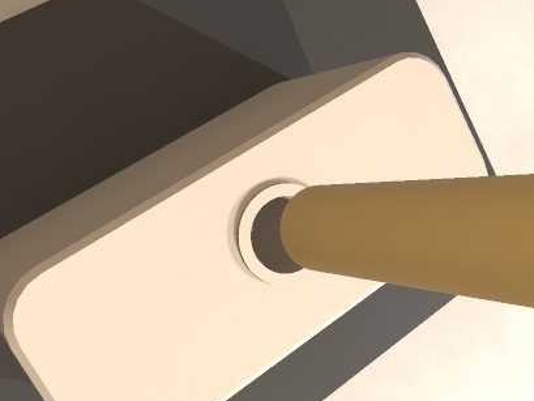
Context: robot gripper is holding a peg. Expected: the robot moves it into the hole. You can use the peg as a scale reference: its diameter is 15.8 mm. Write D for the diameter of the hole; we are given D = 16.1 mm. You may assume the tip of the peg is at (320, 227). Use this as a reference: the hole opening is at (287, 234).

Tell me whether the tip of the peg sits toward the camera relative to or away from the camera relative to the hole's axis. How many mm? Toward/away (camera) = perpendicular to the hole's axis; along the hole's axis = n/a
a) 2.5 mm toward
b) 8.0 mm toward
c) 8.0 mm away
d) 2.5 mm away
a
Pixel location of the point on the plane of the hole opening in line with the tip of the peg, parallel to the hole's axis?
(277, 222)
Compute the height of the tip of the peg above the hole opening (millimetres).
19.7
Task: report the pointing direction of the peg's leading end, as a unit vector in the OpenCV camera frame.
[-0.45, 0.03, 0.89]
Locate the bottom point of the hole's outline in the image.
(281, 273)
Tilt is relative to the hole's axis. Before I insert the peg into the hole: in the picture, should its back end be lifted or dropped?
Dropped
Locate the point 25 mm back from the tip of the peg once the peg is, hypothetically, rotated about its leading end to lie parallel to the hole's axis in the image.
(389, 236)
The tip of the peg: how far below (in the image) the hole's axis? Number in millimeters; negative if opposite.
-2.2
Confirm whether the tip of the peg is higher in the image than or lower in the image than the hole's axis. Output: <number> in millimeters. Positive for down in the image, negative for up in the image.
-2.2
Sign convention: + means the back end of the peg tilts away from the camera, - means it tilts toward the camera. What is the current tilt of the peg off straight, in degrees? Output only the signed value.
-2
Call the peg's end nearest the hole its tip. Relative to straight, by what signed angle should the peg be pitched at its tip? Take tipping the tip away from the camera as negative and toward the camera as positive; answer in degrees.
+2°
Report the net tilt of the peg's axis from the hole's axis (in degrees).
2
